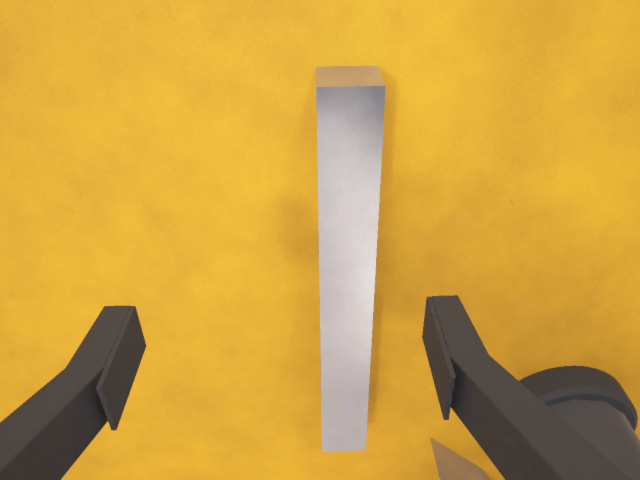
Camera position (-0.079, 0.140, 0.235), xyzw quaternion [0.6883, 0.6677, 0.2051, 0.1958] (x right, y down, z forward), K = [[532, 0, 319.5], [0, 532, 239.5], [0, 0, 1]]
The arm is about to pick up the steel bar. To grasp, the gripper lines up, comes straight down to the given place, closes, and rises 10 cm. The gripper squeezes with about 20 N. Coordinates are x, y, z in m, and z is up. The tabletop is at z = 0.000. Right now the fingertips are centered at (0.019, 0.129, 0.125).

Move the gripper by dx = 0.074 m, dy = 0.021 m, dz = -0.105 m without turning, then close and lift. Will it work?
Yes
